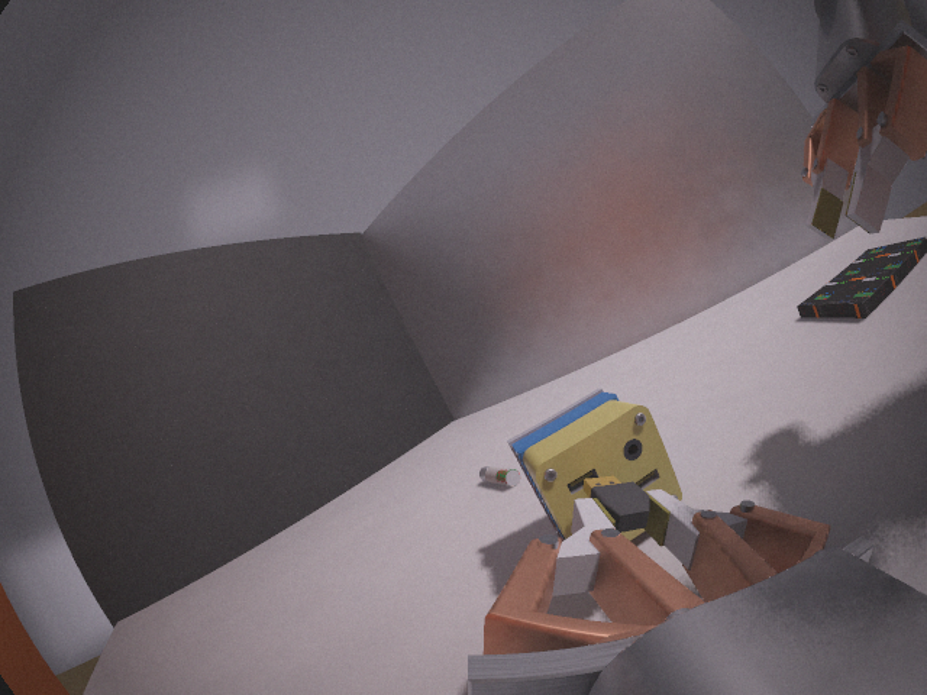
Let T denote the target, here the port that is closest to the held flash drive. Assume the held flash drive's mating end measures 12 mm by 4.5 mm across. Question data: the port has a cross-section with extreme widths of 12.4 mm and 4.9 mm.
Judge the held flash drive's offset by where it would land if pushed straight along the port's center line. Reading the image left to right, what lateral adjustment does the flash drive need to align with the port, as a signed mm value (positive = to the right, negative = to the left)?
-3.8 mm

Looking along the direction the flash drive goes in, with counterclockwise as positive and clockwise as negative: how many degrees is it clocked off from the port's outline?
-28°

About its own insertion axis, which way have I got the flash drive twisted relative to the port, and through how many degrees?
Clockwise, through 28 degrees.

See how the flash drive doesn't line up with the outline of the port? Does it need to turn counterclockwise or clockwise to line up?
counterclockwise

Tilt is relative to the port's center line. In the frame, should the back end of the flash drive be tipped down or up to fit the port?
up

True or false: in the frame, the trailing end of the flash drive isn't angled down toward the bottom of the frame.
False

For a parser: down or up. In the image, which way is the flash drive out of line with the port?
up

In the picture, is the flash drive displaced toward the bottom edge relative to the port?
No
